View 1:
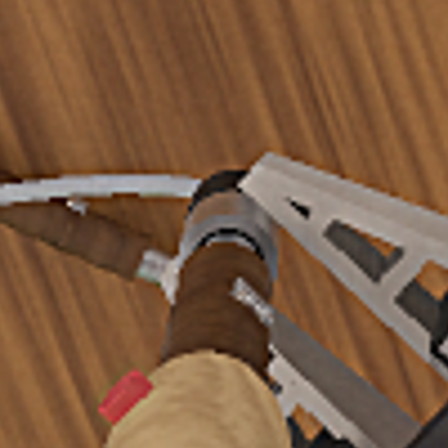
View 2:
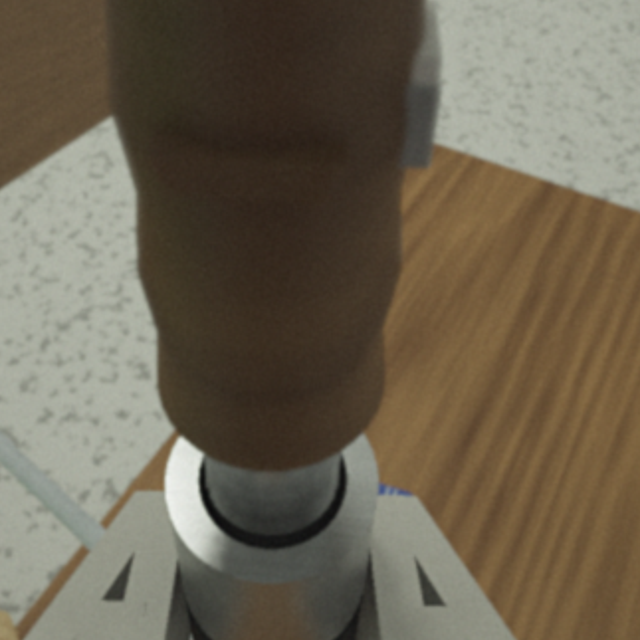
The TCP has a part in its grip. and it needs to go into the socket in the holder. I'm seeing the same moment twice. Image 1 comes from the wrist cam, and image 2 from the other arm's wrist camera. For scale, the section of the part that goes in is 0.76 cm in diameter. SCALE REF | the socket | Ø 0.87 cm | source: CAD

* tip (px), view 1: (228, 263)
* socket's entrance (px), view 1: (228, 263)
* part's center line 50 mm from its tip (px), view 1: (206, 412)
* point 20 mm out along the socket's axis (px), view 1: (220, 314)
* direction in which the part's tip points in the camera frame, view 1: [0.00, -0.40, 0.92]
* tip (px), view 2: (272, 473)
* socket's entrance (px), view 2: (272, 475)
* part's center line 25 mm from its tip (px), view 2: (267, 118)
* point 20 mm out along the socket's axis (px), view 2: (269, 220)
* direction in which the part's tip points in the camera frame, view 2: [0.00, 0.76, 0.65]
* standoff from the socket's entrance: 0.2 mm
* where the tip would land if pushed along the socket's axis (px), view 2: (272, 475)
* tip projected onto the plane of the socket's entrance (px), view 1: (228, 263)

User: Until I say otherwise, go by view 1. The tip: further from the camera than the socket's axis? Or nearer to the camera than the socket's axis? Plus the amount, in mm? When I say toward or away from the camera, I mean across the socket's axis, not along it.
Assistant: 0.0 mm

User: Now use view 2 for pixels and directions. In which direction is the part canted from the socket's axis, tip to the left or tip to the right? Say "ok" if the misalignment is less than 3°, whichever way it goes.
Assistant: ok
